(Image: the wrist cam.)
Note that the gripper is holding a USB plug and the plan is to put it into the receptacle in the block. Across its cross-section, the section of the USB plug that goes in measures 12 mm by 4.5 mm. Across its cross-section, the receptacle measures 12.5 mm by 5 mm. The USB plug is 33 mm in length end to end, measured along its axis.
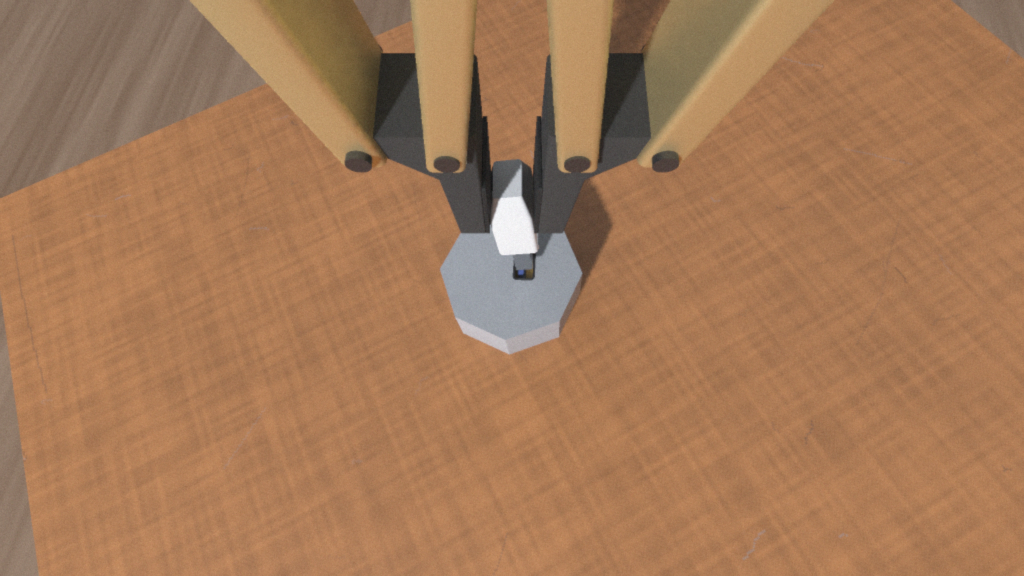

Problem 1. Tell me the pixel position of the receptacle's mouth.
[524, 258]
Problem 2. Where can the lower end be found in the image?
[524, 251]
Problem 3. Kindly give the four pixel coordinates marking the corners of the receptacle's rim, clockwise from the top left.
[517, 238], [534, 238], [532, 278], [514, 277]
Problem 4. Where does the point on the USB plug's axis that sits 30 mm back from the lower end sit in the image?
[509, 186]
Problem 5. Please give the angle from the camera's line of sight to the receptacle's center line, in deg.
25 deg
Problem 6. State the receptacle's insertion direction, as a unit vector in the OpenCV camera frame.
[0.07, 0.37, 0.92]
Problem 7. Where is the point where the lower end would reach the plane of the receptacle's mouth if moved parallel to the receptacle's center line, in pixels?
[524, 255]
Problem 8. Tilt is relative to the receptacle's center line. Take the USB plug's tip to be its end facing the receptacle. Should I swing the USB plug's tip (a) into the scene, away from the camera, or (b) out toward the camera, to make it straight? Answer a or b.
a
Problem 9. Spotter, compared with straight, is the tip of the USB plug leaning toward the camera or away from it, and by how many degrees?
Toward the camera, 4°
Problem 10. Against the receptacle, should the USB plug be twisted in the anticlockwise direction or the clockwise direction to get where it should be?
clockwise
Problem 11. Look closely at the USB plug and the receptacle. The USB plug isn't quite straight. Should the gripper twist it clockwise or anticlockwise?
clockwise
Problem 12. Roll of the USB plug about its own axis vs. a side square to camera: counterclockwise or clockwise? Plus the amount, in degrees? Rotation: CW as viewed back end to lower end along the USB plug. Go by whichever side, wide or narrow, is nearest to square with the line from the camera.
clockwise, 11 deg
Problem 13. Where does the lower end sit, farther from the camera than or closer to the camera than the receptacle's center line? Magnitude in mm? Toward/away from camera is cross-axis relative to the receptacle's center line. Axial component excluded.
farther, 0.8 mm
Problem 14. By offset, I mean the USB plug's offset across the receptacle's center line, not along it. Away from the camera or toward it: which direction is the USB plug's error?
Away from the camera.
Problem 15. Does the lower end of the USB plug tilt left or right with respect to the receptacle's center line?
right
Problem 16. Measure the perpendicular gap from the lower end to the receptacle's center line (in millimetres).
0.8 mm
